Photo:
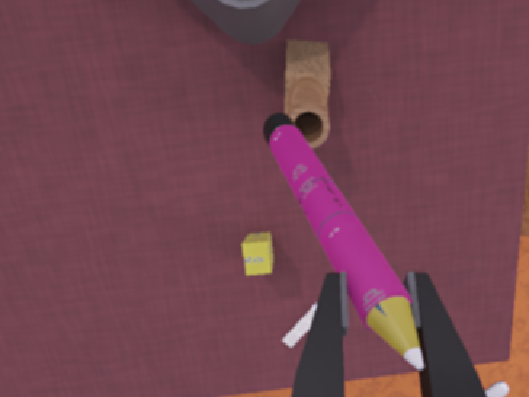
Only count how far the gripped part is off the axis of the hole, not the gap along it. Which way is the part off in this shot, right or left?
It's off to the left.
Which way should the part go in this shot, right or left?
It should go right.
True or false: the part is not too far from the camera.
True
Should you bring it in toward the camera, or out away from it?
Out away from it
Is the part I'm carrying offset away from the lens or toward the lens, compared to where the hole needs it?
It's offset toward the lens.
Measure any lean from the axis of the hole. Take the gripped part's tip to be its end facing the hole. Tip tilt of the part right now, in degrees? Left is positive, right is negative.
+16°
